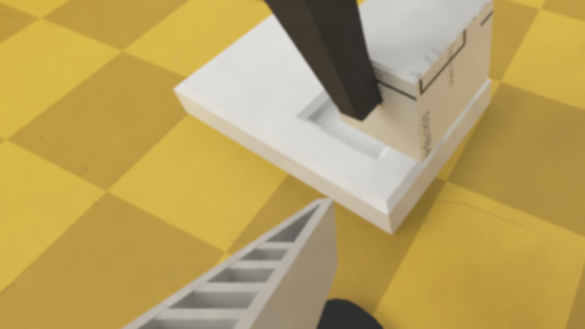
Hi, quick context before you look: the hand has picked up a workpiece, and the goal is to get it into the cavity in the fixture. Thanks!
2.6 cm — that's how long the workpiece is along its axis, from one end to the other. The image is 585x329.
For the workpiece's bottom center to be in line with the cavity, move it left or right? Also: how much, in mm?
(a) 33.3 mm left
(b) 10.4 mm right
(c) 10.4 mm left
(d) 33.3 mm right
c
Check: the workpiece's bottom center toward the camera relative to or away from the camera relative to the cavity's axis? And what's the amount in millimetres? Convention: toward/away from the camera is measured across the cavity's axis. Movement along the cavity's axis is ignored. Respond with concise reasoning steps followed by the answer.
Bottom at (417, 99), cavity at (375, 95)
Gap along the axis ≈ 20.2 mm
Pushed straight in, it lands at (421, 149)
Its miss has a component of 60.2 px toward the camera
Scale that way ≈ 2.84 px/mm
Offset = 60.2 / 2.84 = 21.2 mm
Final answer: 21.2 mm toward
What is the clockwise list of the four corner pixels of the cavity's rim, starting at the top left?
(305, 114), (375, 47), (442, 77), (376, 153)
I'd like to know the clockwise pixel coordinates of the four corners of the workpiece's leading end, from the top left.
(414, 48), (485, 79), (421, 162), (344, 121)
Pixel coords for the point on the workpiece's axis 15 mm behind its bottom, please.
(413, 54)
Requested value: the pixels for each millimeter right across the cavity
3.5
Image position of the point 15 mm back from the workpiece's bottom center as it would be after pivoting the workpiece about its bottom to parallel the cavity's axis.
(413, 54)
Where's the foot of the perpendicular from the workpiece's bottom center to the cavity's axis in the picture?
(367, 44)
